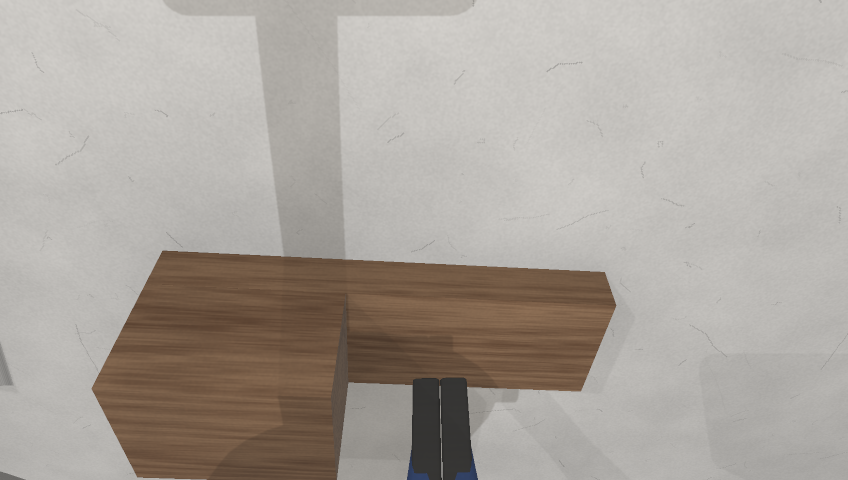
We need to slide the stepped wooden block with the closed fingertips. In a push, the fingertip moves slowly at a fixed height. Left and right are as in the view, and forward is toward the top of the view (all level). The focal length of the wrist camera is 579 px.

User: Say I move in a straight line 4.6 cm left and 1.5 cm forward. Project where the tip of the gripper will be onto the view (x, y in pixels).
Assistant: (232, 349)

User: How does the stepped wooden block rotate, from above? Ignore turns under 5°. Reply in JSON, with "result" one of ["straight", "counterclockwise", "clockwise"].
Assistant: {"result": "counterclockwise"}
